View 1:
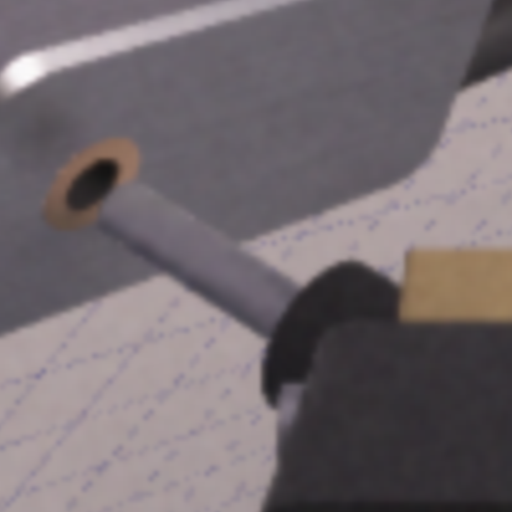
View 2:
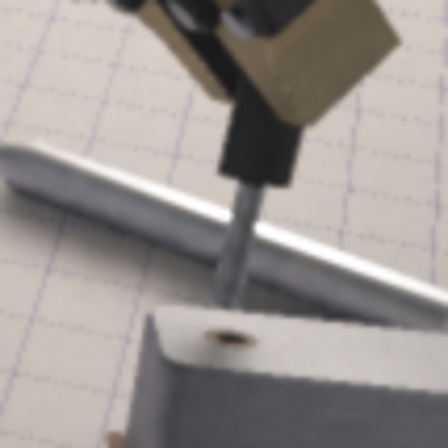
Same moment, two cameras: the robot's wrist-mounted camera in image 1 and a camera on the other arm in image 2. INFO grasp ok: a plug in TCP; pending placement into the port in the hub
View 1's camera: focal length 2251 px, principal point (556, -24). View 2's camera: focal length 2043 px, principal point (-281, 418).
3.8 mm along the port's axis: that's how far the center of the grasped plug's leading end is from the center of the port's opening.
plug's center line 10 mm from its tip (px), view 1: (225, 275)
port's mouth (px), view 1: (92, 184)

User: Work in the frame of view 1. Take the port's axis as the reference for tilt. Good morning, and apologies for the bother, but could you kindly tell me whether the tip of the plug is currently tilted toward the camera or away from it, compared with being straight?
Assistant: Away

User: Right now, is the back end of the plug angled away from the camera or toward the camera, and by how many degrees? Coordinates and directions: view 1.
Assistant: Toward the camera, 4 degrees
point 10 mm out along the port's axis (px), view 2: (243, 271)
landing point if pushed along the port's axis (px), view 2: (218, 332)

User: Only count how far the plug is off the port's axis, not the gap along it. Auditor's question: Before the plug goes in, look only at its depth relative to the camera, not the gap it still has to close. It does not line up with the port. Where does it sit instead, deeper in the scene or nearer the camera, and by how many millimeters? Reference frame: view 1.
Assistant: Nearer the camera, 2.4 mm

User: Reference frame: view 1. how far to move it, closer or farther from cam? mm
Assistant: farther, 2.4 mm
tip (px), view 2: (223, 307)
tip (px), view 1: (114, 204)
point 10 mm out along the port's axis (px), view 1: (185, 278)

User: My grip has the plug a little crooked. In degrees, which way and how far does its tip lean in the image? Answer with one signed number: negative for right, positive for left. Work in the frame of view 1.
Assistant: 10°
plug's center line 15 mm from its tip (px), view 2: (248, 202)
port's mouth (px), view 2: (230, 338)
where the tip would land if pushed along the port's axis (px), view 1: (79, 168)
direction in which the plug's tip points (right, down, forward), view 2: [-0.17, 0.96, 0.24]

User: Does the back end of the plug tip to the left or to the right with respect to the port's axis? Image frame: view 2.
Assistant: right

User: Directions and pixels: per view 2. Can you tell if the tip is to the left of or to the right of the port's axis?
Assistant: left
